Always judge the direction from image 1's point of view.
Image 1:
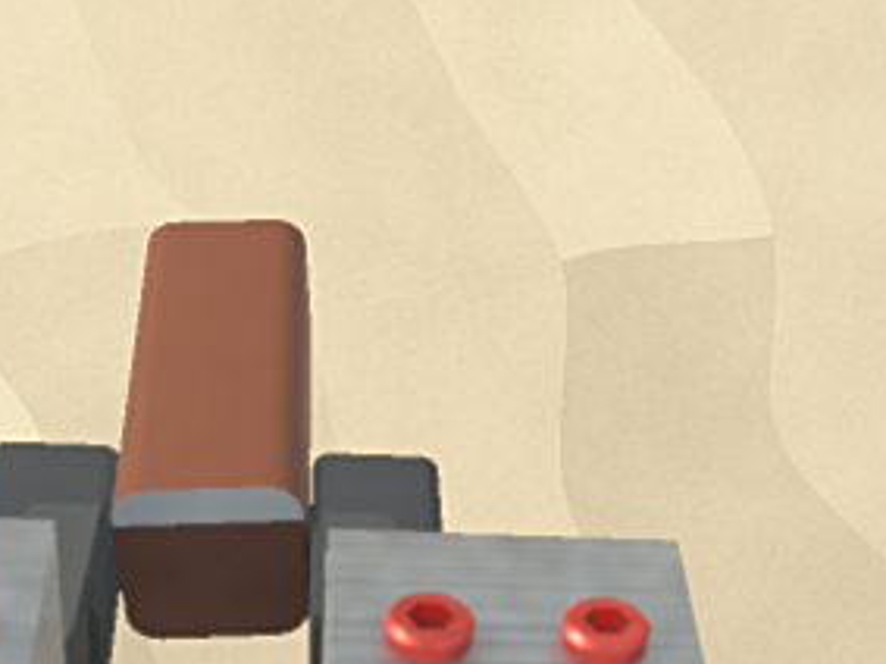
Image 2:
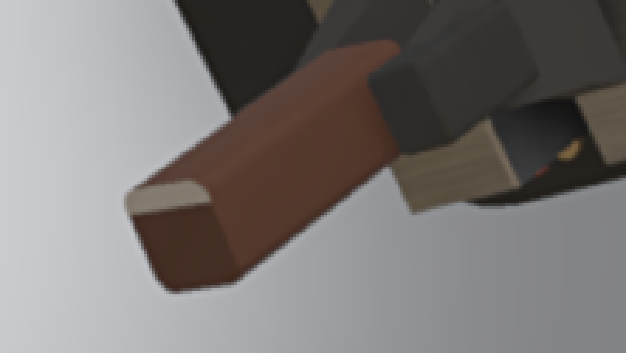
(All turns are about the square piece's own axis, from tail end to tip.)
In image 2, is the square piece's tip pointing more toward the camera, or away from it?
Toward
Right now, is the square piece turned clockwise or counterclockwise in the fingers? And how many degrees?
5° counterclockwise
